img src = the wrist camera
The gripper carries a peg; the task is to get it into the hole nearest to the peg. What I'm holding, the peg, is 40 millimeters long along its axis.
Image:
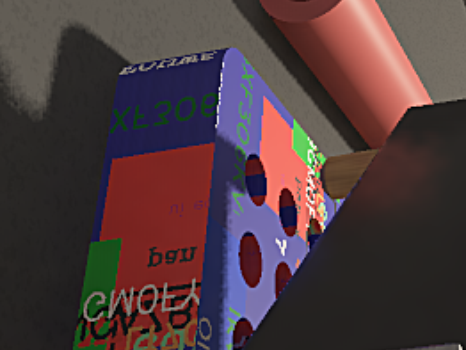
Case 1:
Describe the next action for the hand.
Shift the peg 1.6 mm up in the image and 3.5 mm towards the camera. Then guide it straight in.
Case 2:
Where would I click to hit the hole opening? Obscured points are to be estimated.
(256, 179)
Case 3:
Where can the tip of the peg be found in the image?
(325, 179)
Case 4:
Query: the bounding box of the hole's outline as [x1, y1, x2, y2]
[244, 153, 267, 206]
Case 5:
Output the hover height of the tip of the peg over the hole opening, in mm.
9.6
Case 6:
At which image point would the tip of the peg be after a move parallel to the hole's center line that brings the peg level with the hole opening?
(266, 188)
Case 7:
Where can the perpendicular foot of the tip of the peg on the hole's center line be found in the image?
(316, 170)
